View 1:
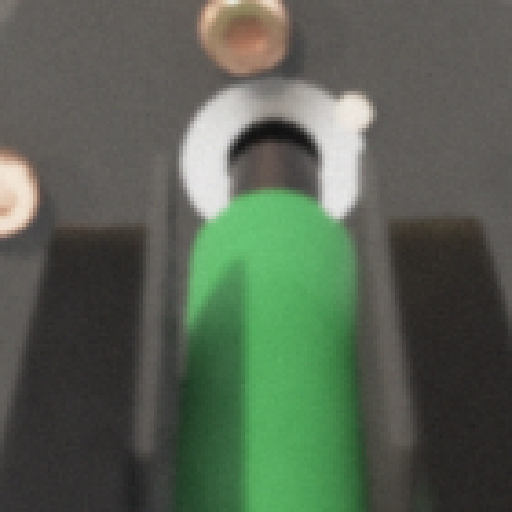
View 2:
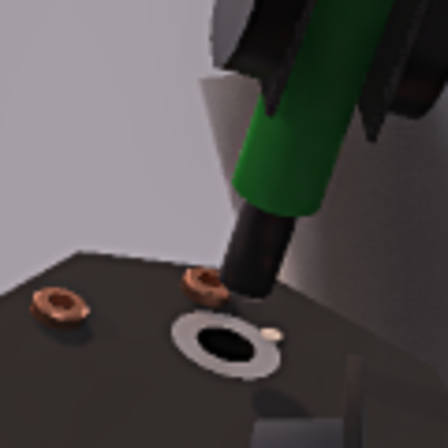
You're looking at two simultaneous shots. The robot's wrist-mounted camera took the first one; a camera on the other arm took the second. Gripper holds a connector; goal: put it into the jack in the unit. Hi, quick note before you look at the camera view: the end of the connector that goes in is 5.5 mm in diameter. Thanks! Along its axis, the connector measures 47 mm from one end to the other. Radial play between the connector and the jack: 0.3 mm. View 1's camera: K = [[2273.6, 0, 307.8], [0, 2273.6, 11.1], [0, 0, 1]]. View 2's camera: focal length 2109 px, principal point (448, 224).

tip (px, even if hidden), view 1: (275, 179)
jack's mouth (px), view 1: (273, 162)
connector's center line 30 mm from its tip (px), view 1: (271, 455)
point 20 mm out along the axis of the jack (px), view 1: (279, 320)
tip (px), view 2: (243, 289)
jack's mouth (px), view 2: (226, 344)
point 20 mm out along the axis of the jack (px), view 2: (291, 170)
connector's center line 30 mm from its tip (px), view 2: (337, 13)
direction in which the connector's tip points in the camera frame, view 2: [-0.33, 0.84, 0.43]
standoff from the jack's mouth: 5.6 mm
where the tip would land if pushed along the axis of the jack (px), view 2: (225, 336)
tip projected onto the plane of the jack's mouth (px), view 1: (274, 140)
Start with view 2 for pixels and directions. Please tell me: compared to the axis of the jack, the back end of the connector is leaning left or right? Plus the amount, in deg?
left, 1°
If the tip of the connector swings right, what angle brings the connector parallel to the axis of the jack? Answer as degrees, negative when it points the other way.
-1
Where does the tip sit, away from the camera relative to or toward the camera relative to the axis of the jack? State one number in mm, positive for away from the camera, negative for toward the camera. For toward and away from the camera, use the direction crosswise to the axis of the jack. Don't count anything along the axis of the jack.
1.4
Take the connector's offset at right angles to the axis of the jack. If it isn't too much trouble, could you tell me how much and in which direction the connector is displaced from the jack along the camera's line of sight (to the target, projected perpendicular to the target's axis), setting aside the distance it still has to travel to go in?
1.4 mm away from the camera
